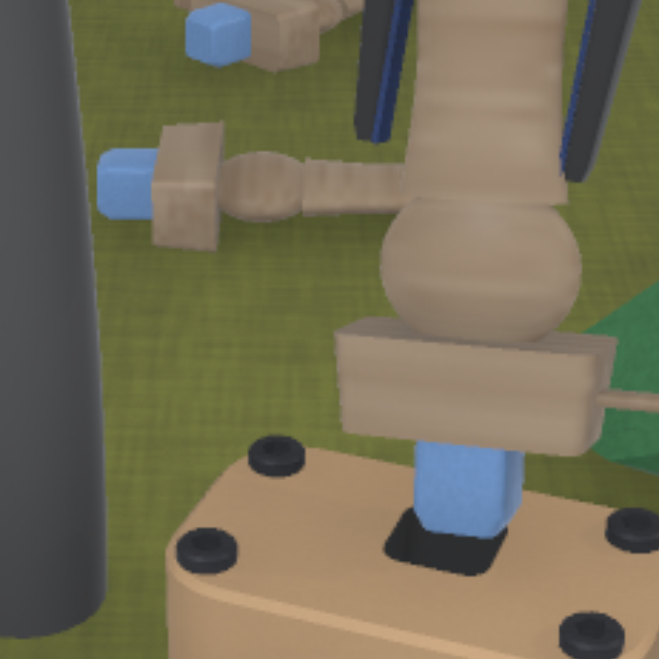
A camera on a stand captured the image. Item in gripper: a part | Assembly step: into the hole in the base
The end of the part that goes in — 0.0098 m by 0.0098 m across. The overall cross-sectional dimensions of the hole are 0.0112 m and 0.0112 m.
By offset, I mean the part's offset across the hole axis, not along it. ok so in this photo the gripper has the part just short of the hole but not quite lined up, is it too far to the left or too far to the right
too far to the right
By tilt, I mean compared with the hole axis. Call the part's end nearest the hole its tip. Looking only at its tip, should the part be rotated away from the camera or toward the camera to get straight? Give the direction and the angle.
Away from the camera, 18°
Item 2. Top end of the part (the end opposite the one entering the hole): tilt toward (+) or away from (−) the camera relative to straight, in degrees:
-18°
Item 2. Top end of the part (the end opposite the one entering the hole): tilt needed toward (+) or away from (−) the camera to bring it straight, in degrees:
18°
